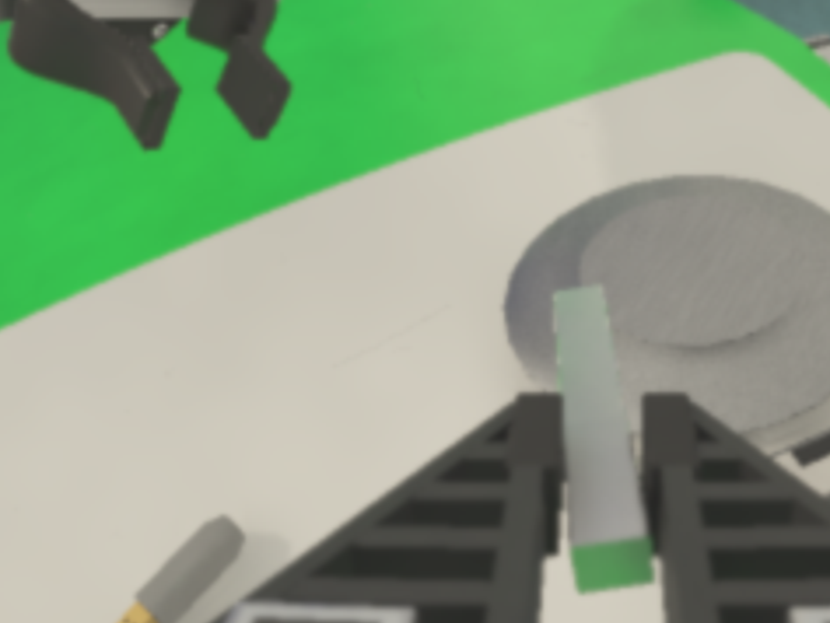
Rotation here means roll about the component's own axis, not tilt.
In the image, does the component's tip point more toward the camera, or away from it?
away

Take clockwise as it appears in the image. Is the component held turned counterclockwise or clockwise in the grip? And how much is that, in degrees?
counterclockwise, 7.6°

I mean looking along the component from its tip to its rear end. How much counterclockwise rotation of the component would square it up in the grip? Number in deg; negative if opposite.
7.6
